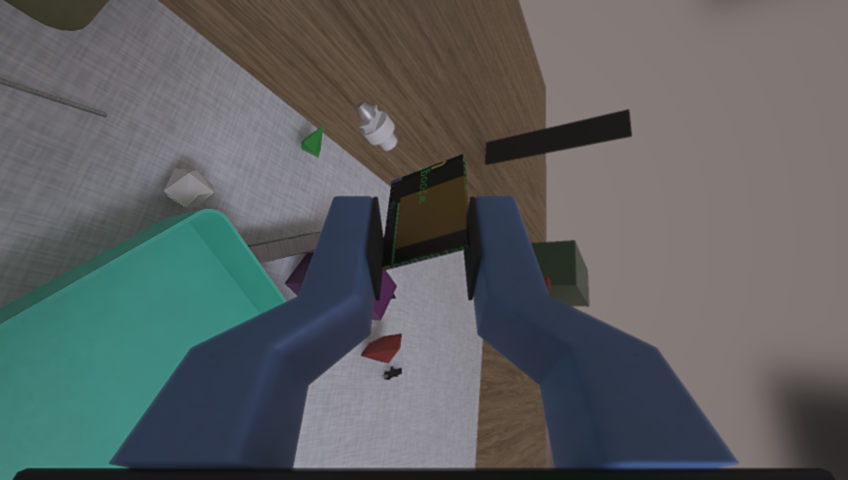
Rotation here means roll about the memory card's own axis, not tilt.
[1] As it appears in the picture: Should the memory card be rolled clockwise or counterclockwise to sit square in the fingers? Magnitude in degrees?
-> Clockwise, 28°
